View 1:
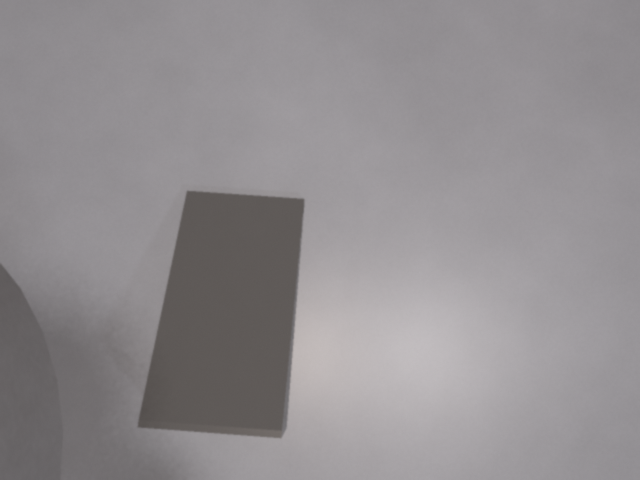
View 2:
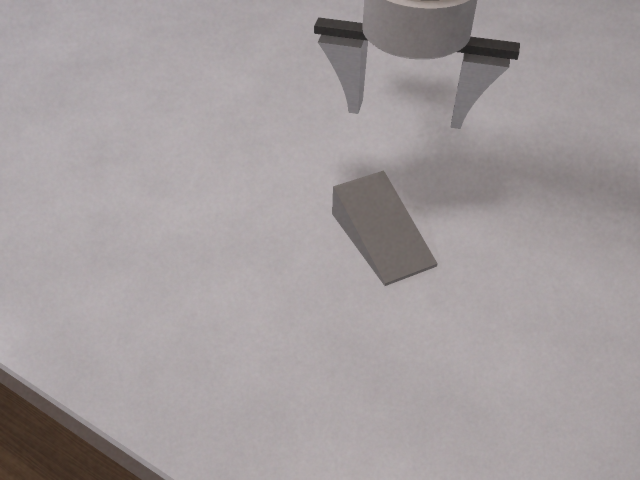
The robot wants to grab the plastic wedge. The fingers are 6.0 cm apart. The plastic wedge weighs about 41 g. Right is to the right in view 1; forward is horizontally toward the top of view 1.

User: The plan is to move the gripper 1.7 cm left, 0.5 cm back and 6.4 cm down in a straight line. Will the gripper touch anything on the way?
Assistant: No.
